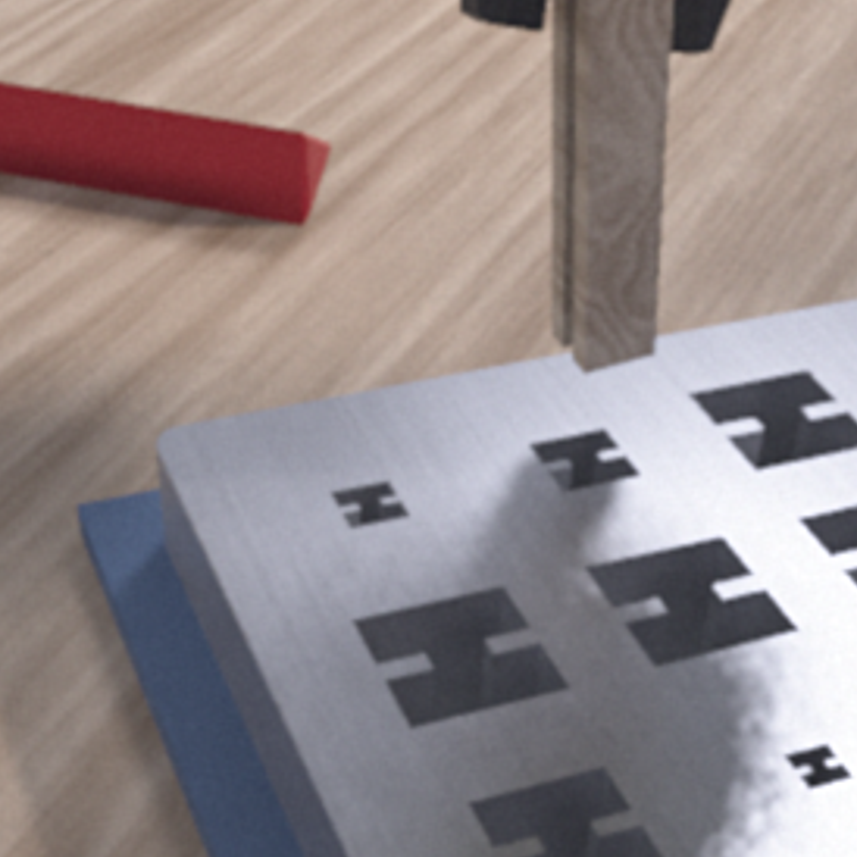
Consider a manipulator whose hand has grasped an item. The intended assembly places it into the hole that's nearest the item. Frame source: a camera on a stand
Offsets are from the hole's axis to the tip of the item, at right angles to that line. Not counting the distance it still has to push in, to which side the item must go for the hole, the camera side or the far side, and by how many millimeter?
To the camera side, 8 mm.

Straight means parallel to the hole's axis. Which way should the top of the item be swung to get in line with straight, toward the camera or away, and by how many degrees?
Away from the camera, 2°

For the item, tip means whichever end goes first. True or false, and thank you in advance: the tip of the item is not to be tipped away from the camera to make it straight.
True

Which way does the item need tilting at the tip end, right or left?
Left

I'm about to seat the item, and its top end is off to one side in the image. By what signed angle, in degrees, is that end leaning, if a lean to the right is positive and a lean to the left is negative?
-4°

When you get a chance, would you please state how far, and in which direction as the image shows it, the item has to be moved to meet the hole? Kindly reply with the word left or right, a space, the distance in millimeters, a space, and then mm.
left 1 mm

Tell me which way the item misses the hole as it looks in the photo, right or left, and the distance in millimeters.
Right, 1 millimeter

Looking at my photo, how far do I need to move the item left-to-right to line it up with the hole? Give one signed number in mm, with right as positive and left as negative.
-1 mm
